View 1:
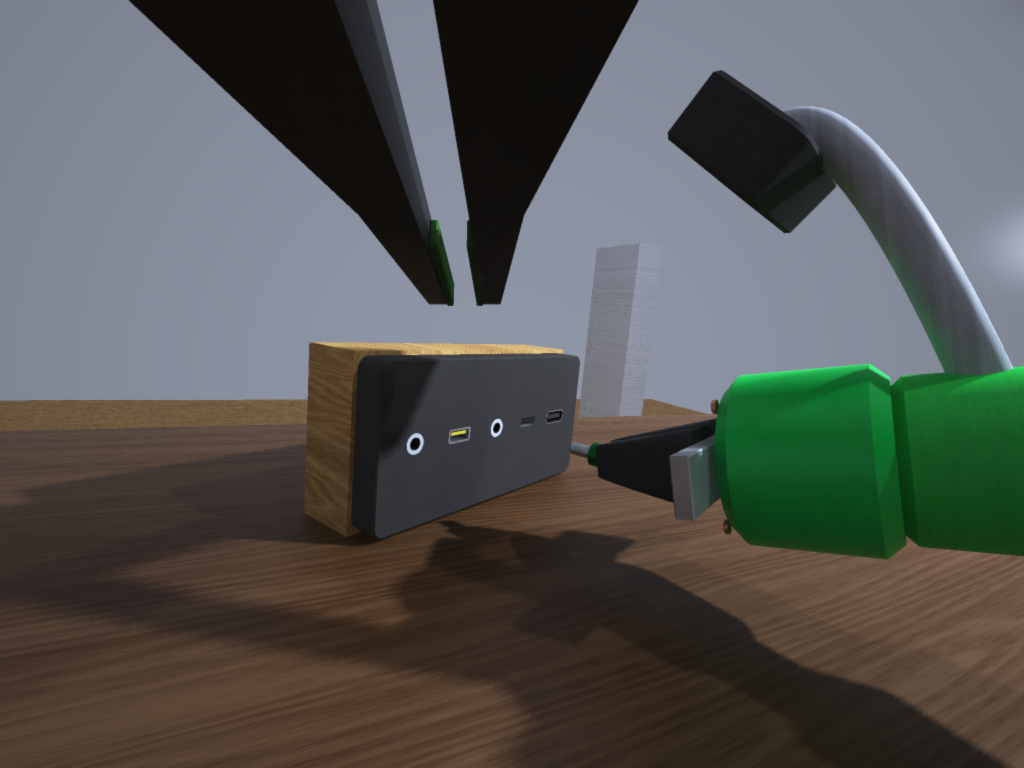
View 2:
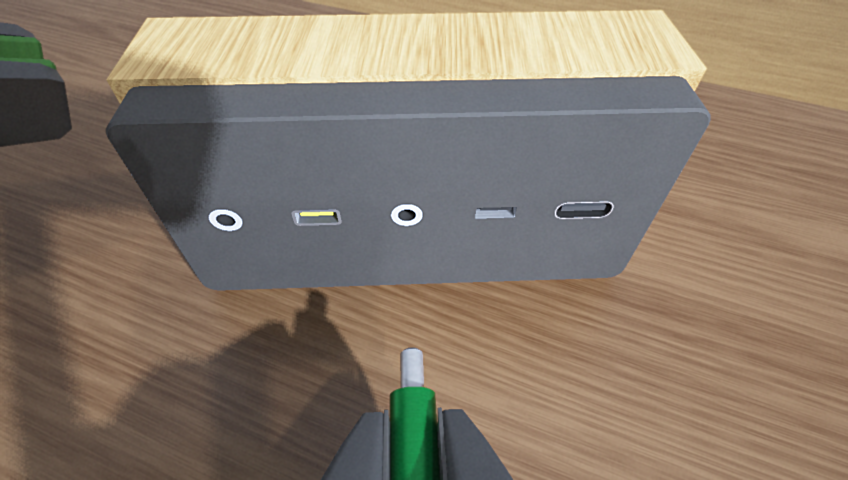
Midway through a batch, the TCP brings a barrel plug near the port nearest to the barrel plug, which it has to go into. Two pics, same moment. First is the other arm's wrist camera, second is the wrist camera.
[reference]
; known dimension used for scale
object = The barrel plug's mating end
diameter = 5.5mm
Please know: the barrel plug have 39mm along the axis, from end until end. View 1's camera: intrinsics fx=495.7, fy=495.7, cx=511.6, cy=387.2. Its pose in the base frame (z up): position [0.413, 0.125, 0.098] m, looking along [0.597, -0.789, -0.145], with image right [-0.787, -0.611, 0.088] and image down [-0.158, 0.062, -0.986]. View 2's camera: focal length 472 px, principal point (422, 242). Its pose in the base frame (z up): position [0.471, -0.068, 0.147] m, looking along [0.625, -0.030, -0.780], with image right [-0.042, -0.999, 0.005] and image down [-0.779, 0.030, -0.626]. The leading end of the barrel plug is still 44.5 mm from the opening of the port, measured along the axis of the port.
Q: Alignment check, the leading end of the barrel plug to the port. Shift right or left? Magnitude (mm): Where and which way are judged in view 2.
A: Left, 0.1 mm
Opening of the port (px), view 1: (496, 427)
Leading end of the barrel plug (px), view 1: (571, 447)
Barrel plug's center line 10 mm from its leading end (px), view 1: (591, 453)
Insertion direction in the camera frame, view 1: [-0.79, -0.16, 0.60]
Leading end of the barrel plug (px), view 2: (411, 350)
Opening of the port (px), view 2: (406, 215)
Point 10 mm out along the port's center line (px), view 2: (407, 240)
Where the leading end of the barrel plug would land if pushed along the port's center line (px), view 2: (407, 215)
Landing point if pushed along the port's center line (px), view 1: (496, 427)
